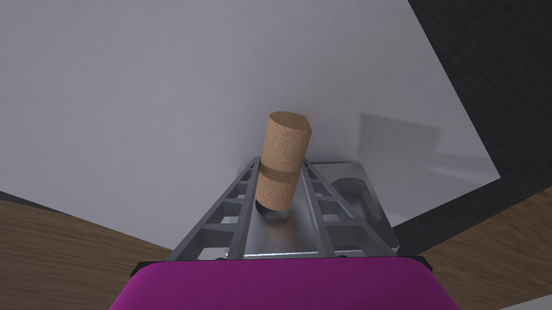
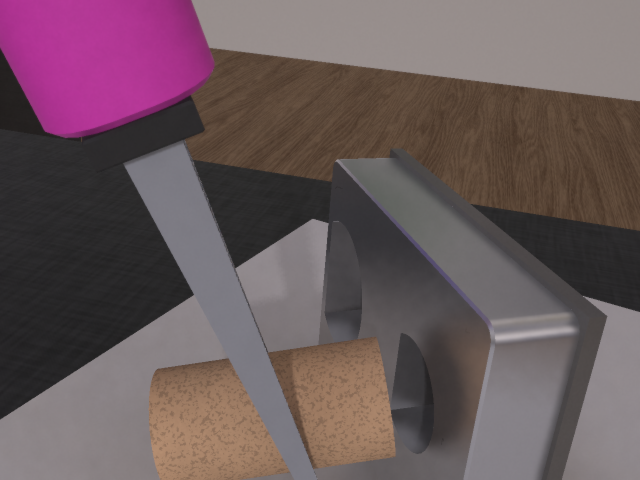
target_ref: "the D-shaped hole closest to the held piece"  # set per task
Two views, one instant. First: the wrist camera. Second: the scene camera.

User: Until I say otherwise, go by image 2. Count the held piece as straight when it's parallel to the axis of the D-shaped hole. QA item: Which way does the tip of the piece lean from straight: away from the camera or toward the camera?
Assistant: The tip leans 18° toward the camera.

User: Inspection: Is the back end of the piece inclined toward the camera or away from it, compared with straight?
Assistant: The back end is inclined 18° away from the camera.

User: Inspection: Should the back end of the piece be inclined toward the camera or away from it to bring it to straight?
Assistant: The back end should be inclined 18° toward the camera.
